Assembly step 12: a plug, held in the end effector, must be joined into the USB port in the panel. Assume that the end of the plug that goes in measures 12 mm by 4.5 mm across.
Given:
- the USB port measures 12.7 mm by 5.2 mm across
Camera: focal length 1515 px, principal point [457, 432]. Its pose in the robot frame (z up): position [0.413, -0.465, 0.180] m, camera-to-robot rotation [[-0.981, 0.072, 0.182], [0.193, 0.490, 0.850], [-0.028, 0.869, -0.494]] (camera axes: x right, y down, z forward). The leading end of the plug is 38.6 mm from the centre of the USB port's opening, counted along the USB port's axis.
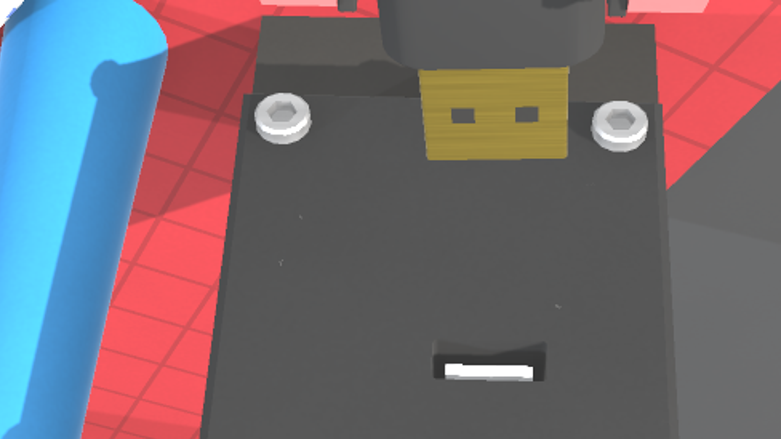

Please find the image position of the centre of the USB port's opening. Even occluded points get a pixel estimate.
[489, 359]

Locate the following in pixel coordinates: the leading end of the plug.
[497, 141]

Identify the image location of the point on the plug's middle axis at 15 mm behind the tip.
[491, 10]

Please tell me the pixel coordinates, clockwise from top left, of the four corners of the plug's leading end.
[428, 122], [566, 120], [567, 160], [427, 162]

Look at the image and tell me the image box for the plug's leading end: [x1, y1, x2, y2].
[427, 120, 567, 162]

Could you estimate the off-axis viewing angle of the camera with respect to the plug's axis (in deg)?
42 deg

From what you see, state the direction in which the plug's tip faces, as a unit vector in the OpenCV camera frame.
[0.05, 0.52, 0.86]

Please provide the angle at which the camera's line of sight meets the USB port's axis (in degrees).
32 deg

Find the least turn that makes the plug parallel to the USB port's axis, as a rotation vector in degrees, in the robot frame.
[-1, 0, -3]

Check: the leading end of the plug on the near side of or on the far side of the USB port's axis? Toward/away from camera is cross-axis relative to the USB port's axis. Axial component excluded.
Near side

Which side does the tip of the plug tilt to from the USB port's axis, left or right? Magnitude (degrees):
Right, 3 deg

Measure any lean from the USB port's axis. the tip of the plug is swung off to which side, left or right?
right

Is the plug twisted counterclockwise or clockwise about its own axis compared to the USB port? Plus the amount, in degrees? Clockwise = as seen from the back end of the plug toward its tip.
0 deg

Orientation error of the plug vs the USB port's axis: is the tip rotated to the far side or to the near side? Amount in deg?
Near side, 1 deg

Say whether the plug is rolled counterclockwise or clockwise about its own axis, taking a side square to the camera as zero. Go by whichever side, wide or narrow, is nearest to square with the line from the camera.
Clockwise
